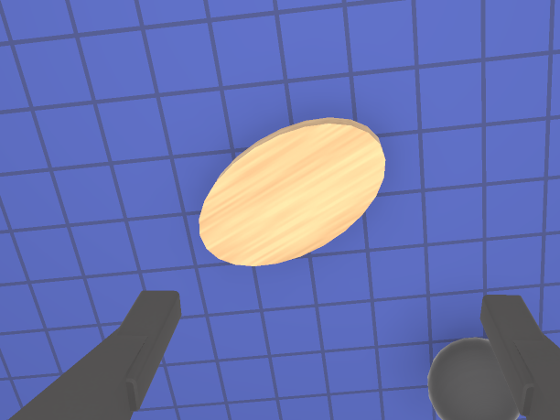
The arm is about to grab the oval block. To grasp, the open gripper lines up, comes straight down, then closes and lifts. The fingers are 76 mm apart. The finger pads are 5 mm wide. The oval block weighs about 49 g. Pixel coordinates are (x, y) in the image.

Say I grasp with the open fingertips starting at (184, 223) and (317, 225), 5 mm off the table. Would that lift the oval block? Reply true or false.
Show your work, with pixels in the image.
Way in: a finger hits the oval block at (333, 236).
Answer: false
